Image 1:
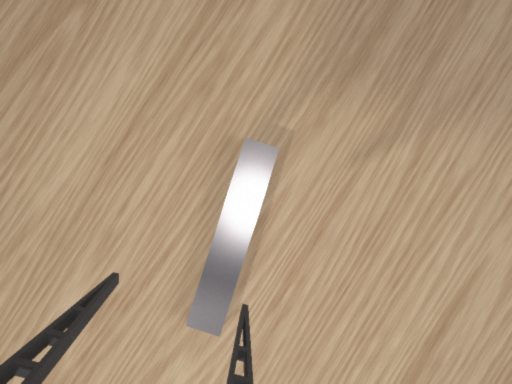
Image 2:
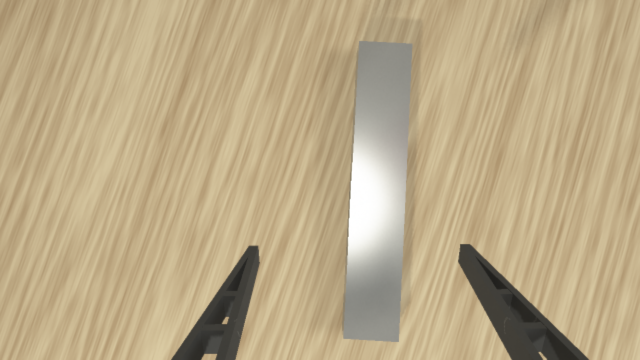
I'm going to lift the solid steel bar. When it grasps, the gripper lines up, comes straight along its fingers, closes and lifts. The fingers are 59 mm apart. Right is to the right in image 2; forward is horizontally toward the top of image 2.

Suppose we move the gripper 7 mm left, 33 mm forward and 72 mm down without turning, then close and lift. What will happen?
A finger hits the solid steel bar on the way in.
